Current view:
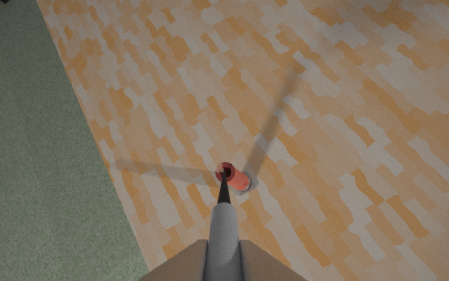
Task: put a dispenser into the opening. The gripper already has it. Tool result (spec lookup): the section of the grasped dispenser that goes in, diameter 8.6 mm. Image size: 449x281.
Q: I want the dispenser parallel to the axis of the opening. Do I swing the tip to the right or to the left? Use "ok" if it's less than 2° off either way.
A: right

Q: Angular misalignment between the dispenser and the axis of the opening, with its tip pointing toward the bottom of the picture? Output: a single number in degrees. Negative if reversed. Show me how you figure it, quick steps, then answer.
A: Tip at (224, 171)
50 mm back along its center line: (223, 212)
If it were straight, that would be at (204, 159)
The difference has a component of 52.6 px toward the bottom of the picture
At about 1.93 px/mm, that's 52.6 / 1.93 = 27.3 mm
Its tail end leans asin(27.3 / 50) = 33° that way, so its tip points toward the top of the picture
So: -33

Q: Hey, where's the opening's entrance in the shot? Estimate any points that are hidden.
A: (225, 172)

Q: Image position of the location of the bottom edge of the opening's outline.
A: (225, 178)

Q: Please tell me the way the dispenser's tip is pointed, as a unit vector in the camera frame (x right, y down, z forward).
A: [0.00, -0.30, 0.95]

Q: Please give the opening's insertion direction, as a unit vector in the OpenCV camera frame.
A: [0.21, 0.26, 0.94]

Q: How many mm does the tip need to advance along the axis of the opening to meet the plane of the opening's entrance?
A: Hard to tell when looking along the axis: roughly 0 to 13 mm. A side view would settle it.

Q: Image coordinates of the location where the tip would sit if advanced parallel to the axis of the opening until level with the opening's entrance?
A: (224, 172)
